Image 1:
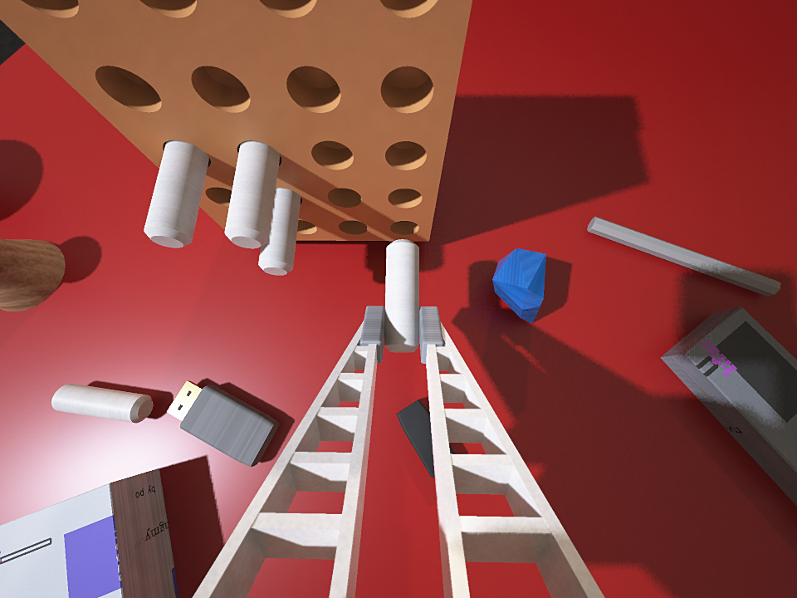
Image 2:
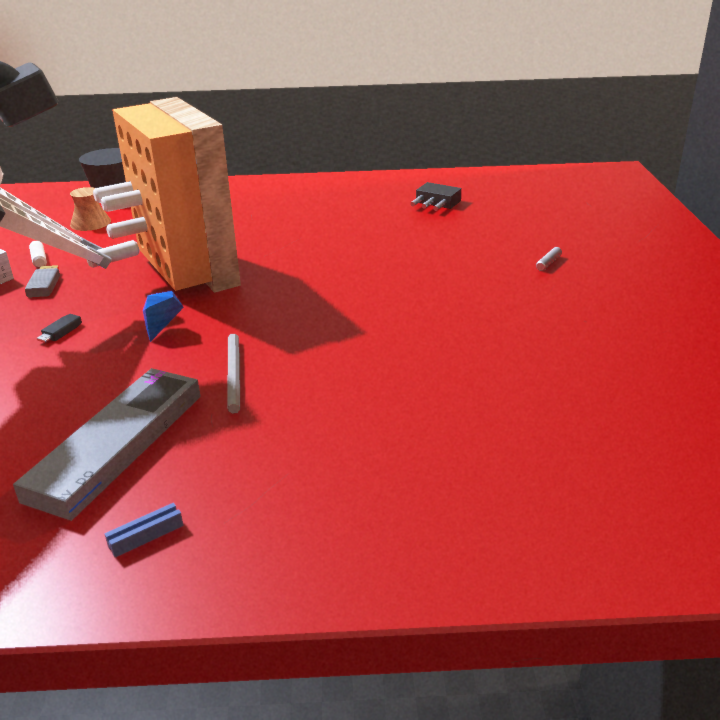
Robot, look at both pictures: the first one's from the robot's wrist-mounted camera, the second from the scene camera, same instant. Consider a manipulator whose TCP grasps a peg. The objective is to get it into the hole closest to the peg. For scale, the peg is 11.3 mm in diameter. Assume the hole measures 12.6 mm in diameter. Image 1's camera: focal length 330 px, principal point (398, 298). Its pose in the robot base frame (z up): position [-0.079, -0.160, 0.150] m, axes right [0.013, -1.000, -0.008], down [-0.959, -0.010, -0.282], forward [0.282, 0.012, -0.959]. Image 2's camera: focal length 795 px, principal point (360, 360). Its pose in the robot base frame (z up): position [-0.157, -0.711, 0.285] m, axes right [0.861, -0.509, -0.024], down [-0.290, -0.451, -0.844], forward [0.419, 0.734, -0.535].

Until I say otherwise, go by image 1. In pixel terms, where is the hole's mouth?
(405, 198)

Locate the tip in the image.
(402, 243)

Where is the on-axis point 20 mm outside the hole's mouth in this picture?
(404, 248)

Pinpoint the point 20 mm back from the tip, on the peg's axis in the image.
(402, 300)

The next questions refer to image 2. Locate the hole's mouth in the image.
(163, 243)

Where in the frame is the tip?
(137, 247)

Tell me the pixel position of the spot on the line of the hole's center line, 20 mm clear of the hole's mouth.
(136, 249)

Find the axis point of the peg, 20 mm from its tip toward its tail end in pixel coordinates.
(111, 254)

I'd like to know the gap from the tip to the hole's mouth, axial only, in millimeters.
19

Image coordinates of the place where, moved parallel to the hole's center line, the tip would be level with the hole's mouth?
(162, 241)

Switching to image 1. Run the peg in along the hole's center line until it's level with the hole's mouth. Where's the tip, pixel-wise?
(403, 196)

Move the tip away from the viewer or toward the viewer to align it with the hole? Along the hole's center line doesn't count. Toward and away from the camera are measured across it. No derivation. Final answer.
Away

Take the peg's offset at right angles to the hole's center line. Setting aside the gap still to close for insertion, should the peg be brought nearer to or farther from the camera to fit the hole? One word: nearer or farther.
farther

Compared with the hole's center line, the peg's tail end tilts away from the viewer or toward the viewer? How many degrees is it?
3° away

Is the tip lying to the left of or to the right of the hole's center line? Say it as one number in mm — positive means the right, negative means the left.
-1

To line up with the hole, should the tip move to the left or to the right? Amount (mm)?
1 mm right

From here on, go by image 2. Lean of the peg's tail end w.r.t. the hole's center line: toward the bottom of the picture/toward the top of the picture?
Down

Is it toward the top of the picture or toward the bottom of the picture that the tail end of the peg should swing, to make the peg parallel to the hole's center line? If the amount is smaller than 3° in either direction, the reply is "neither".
neither
